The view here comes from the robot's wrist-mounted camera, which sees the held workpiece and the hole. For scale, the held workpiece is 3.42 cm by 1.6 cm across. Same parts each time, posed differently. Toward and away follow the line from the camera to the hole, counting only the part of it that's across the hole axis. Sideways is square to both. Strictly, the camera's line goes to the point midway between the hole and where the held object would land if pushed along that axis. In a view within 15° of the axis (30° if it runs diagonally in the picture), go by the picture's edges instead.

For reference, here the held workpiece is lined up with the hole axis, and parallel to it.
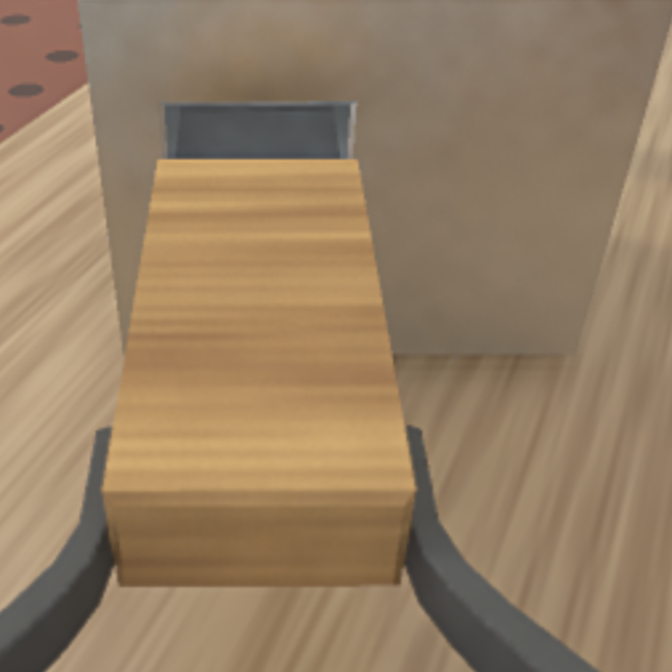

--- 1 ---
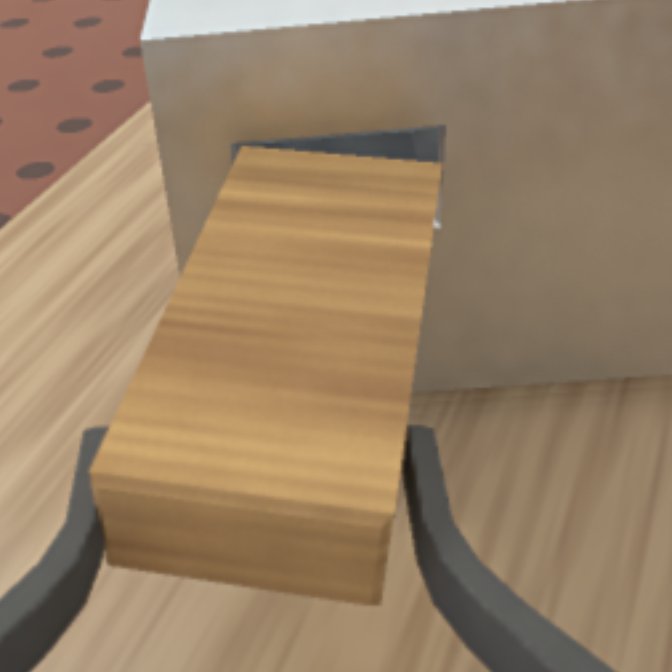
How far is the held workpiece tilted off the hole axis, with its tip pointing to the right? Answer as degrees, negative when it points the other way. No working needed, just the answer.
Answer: +12
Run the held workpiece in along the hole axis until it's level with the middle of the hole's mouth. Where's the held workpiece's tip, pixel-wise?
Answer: [337, 186]
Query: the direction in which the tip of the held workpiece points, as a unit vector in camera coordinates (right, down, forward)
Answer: [0.20, -0.71, 0.68]
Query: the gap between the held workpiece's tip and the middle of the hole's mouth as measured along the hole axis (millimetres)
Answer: 3 mm

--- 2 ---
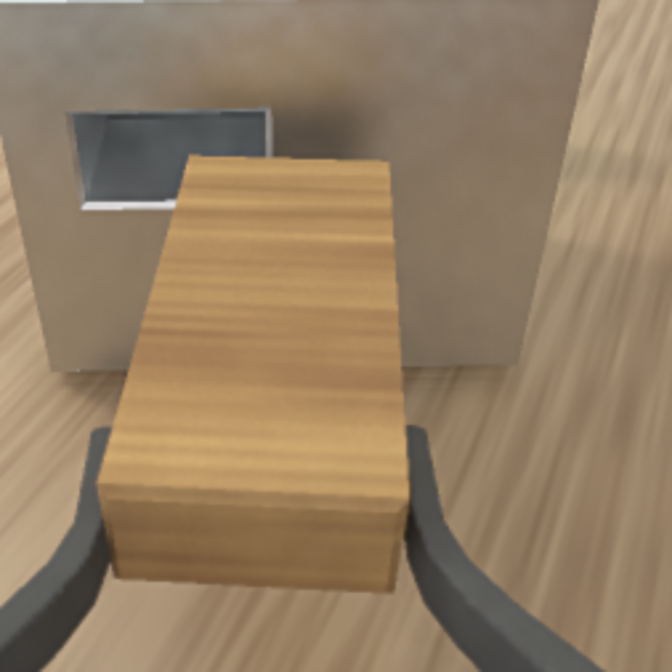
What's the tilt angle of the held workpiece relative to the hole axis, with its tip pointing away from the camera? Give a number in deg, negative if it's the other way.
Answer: 0
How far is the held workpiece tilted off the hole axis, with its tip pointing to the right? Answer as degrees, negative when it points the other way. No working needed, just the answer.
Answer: +4
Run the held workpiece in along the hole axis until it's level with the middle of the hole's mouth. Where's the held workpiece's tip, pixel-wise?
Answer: [286, 167]
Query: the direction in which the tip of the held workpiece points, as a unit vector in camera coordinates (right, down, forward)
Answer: [0.07, -0.71, 0.70]
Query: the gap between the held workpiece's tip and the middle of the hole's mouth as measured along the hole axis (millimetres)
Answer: 12 mm

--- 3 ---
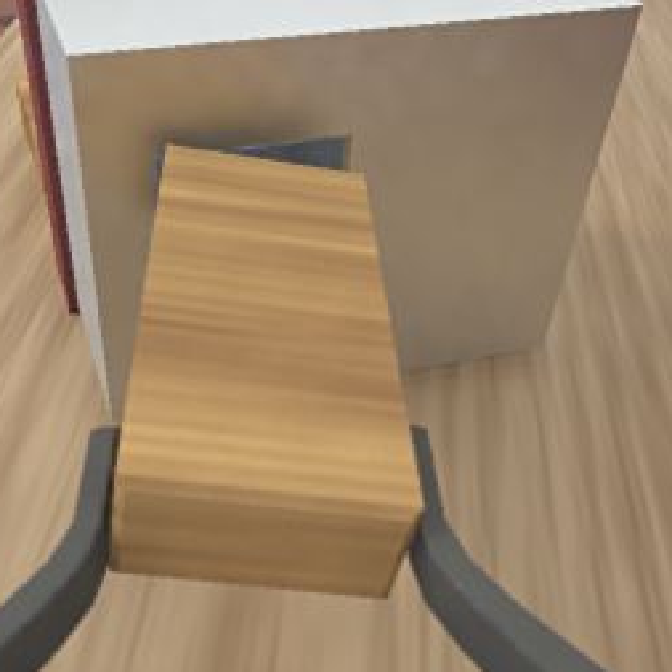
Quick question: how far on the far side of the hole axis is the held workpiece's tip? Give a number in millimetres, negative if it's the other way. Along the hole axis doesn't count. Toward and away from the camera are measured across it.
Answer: -3
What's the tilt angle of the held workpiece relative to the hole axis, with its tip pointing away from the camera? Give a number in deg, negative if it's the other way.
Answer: +9
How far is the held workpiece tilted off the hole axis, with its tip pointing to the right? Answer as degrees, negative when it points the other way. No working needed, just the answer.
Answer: +14
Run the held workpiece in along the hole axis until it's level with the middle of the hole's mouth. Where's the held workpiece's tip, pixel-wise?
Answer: [248, 182]
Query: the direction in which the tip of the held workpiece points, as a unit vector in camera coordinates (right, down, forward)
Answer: [0.00, -0.71, 0.71]
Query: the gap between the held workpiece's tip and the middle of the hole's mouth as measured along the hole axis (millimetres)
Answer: 7 mm

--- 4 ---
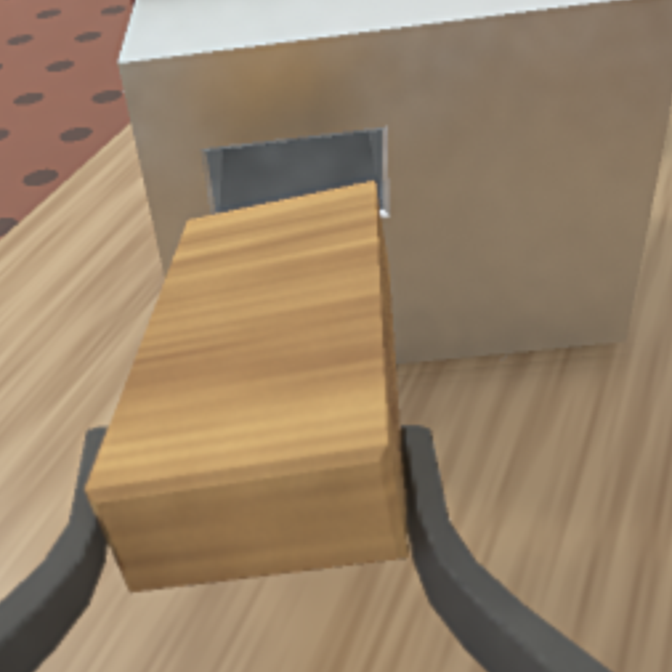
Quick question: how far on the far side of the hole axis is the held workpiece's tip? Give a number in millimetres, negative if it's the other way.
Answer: -1
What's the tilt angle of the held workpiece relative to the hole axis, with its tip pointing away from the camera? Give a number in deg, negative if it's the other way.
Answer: +7
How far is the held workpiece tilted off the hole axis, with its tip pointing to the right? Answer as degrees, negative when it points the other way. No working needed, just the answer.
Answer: +4
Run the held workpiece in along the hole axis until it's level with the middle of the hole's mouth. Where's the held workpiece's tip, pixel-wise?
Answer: [286, 177]
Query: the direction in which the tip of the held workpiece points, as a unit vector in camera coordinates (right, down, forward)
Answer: [0.08, -0.61, 0.79]
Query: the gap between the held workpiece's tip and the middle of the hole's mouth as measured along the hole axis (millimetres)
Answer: 26 mm

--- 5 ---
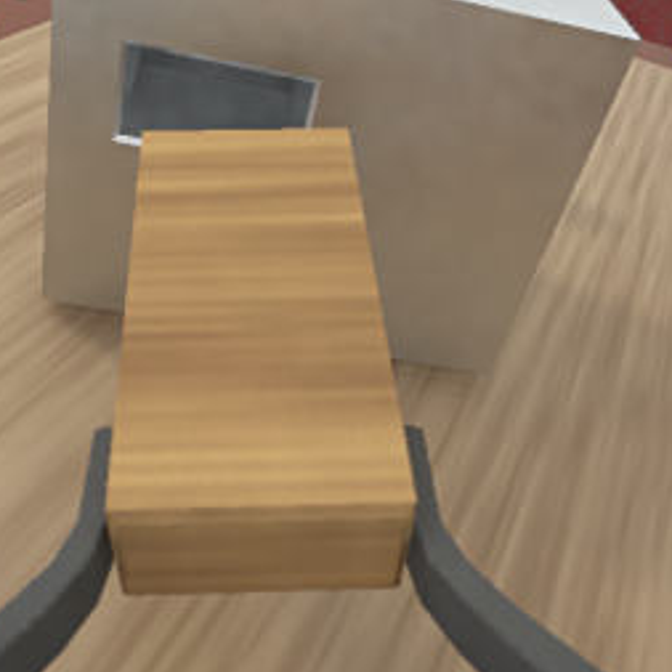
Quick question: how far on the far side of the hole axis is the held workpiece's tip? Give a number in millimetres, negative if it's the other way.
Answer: +1
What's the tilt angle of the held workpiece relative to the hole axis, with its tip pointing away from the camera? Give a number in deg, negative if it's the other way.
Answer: -5
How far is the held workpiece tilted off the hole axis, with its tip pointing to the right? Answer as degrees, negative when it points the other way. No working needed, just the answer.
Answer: -3
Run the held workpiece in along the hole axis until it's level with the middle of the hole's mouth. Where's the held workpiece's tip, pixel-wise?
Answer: [248, 119]
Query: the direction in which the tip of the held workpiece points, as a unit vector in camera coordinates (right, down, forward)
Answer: [-0.03, -0.77, 0.64]
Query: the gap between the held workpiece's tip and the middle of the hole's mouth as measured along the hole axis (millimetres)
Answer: 22 mm

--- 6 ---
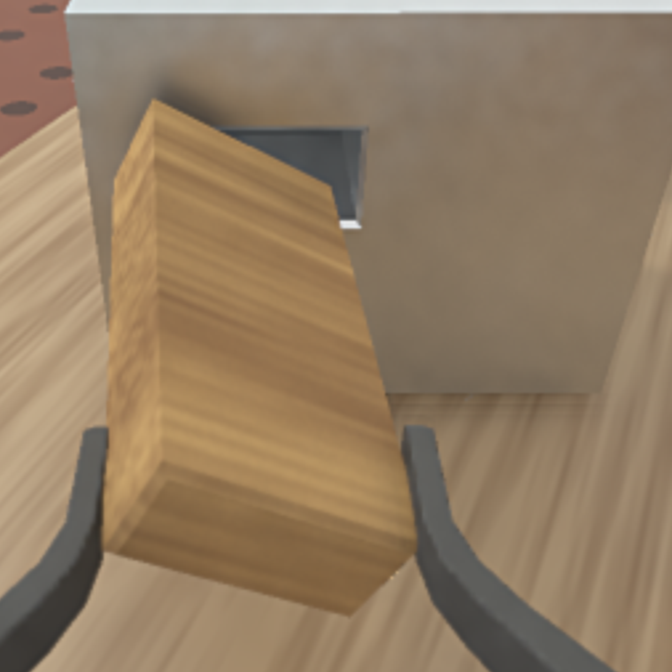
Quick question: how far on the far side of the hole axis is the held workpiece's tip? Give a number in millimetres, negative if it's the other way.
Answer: -1
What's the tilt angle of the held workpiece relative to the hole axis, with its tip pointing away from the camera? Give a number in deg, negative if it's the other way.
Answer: -4
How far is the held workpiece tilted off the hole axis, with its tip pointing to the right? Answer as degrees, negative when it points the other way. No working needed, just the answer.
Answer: -5
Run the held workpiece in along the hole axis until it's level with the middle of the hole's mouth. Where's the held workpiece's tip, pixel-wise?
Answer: [223, 171]
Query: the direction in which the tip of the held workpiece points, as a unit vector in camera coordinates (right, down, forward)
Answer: [-0.09, -0.75, 0.66]
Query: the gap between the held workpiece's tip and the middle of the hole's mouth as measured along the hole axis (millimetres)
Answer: 3 mm

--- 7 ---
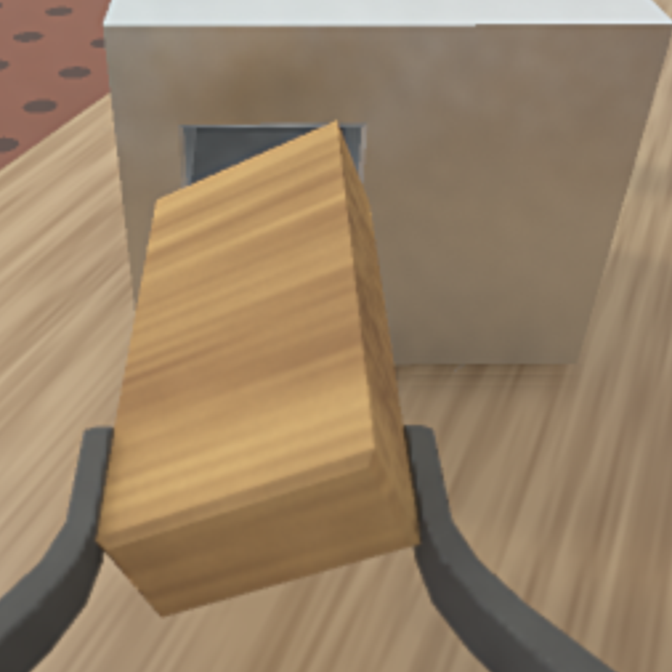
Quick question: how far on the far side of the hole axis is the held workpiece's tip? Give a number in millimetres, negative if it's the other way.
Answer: -7
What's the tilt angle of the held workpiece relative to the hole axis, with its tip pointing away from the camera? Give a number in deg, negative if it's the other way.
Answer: -1
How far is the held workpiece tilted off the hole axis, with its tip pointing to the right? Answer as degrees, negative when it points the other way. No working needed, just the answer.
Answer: +1
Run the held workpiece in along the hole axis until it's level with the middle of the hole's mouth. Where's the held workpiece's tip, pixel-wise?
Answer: [262, 139]
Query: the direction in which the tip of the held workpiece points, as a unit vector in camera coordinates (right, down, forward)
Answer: [0.01, -0.71, 0.70]
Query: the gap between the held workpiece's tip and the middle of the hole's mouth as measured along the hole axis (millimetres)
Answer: 25 mm
